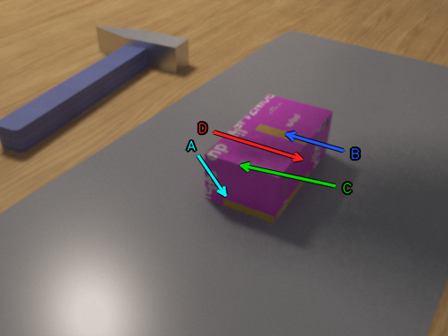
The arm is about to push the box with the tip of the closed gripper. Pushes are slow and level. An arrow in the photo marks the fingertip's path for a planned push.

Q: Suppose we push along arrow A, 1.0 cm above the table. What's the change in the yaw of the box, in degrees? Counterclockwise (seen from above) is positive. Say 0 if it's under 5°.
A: 32

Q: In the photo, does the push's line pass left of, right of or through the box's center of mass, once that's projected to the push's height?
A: Left of it

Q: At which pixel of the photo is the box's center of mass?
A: (271, 152)

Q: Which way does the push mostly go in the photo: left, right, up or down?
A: down

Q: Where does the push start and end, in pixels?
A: From (198, 156) to (225, 195)
